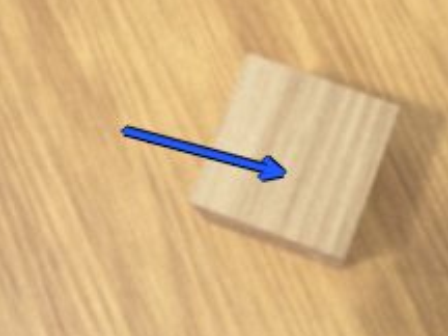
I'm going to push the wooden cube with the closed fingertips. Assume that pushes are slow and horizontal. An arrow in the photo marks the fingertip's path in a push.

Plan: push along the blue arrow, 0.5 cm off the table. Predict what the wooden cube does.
It slides along with almost no turn.
